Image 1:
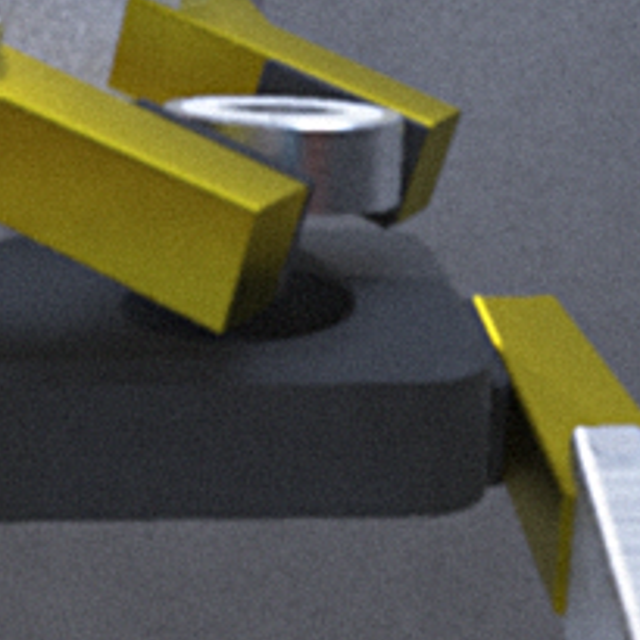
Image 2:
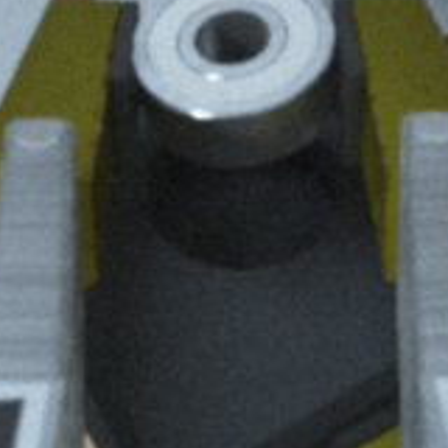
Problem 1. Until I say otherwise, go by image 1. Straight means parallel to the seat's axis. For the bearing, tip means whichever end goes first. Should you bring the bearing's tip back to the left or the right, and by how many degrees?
The right, 3°
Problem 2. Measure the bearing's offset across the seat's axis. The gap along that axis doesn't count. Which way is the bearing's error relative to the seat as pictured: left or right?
Right
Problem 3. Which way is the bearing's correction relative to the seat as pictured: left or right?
Left
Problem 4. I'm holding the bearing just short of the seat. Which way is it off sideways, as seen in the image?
Right.
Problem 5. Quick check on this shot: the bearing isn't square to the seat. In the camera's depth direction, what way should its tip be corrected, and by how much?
Away from the camera, 5°
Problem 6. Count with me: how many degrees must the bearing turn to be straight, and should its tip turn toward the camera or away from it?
5 degrees, away from the camera.
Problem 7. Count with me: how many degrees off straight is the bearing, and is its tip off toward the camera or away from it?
5 degrees, toward the camera.
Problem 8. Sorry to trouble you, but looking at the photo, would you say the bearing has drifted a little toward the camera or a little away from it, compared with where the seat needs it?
toward
